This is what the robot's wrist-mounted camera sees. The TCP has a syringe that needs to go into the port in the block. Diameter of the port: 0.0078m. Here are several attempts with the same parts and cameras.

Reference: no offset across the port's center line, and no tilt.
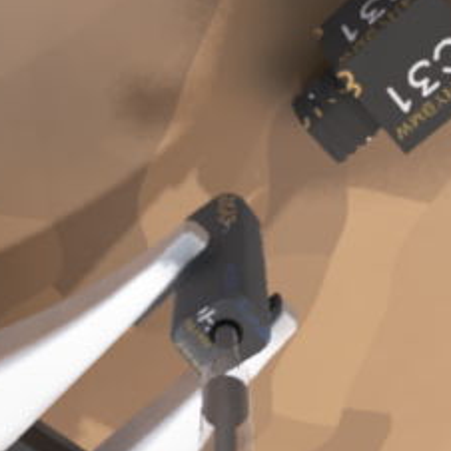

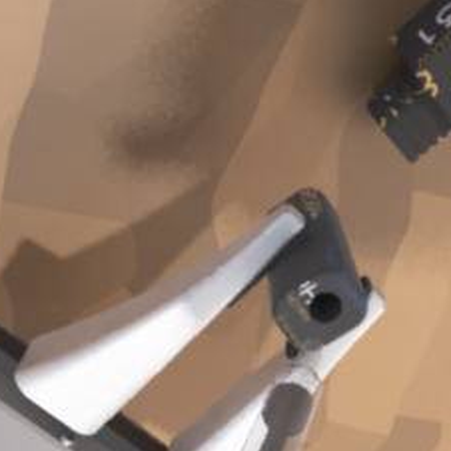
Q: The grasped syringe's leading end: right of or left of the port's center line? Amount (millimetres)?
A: Left, 4 mm
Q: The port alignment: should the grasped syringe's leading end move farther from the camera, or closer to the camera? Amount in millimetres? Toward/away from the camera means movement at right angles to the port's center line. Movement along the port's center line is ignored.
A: Closer, 2 mm
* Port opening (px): (325, 307)
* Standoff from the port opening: 12 mm

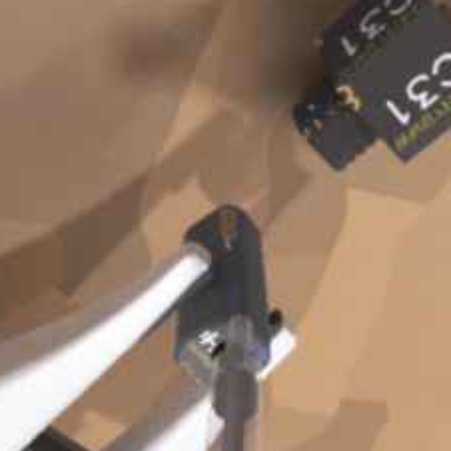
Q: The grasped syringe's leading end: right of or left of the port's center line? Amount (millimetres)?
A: Right, 3 mm
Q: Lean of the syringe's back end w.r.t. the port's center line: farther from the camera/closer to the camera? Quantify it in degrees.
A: 0°
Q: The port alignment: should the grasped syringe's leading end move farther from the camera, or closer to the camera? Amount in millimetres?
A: Farther, 10 mm
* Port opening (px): (227, 354)
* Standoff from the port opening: 2 mm

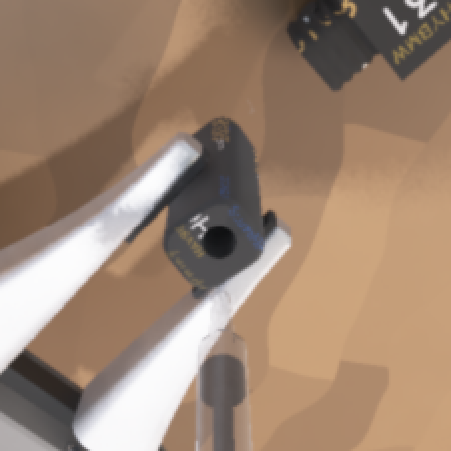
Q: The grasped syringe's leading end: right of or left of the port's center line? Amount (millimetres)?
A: Right, 1 mm
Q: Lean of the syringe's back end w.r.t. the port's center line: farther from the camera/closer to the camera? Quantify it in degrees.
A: Farther, 10°
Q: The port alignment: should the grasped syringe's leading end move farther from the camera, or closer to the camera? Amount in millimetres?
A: Closer, 8 mm
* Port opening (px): (218, 242)
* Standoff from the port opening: 11 mm

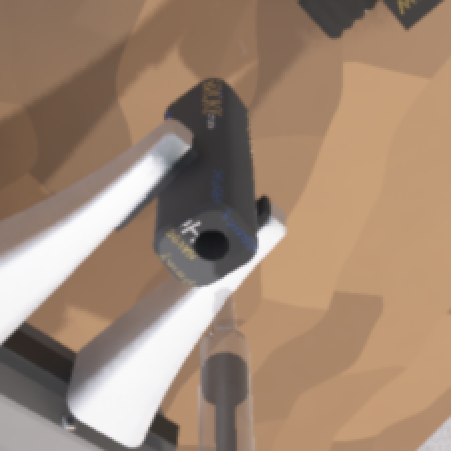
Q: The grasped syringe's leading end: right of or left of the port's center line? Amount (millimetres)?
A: Right, 2 mm
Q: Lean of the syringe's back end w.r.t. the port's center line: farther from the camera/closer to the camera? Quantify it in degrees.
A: 0°
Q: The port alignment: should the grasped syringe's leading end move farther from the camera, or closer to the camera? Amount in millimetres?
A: Closer, 8 mm
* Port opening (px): (211, 246)
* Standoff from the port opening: 7 mm
